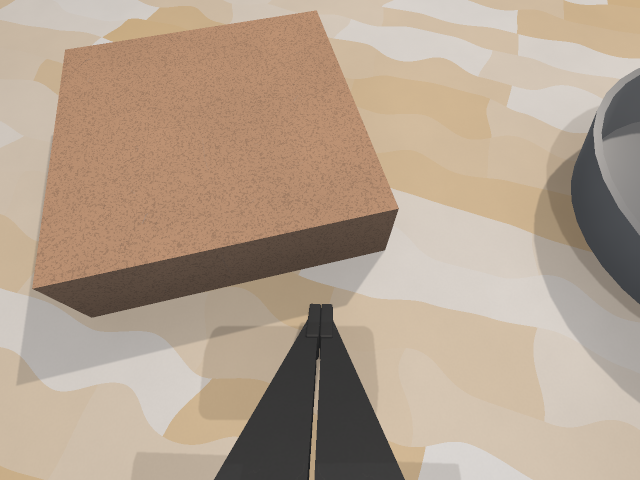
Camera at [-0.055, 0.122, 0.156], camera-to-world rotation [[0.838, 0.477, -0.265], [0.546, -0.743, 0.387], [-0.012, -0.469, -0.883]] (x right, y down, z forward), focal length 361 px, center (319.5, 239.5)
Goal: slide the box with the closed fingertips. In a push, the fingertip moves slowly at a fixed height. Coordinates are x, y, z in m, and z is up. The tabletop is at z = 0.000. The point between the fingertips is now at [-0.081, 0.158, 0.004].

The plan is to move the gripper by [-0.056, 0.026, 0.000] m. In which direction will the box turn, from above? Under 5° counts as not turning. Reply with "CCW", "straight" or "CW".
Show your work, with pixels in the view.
The push goes from [321, 314] to [254, 211].
In the view, it goes mostly up.
The center of mass is at [217, 145]. Projected to the push's height, it's at [224, 163].
The push's line passes through the center of mass.
Pushing up, through the center of mass, slides it with almost no turn.
Answer: straight
